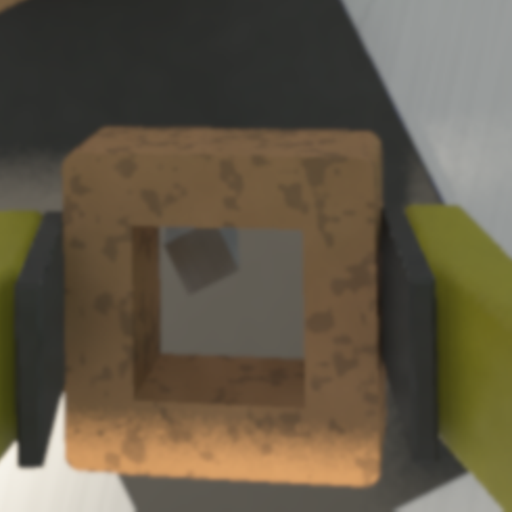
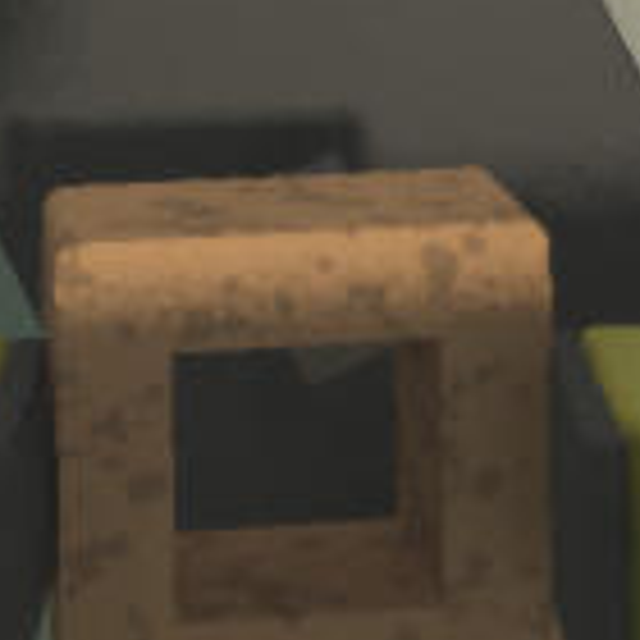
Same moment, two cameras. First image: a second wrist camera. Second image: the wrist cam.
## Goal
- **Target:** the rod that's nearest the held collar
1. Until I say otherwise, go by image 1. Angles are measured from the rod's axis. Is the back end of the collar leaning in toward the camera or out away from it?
toward

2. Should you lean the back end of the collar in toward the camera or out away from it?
away

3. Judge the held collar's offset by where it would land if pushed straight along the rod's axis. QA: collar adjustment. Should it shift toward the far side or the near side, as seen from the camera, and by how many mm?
Far side, 1.8 mm

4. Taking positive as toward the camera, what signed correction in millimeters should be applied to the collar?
-1.8 mm

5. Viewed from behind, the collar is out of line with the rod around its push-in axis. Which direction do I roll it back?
Counterclockwise

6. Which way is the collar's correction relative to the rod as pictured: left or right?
Left

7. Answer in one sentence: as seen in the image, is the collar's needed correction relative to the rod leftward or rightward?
Its needed correction is leftward.

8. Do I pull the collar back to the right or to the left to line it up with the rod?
left

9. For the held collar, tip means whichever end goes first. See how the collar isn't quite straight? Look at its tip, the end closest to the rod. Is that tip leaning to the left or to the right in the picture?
Right

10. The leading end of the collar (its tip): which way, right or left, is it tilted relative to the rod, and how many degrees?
Right, 9°

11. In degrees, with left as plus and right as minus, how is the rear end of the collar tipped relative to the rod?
+9°
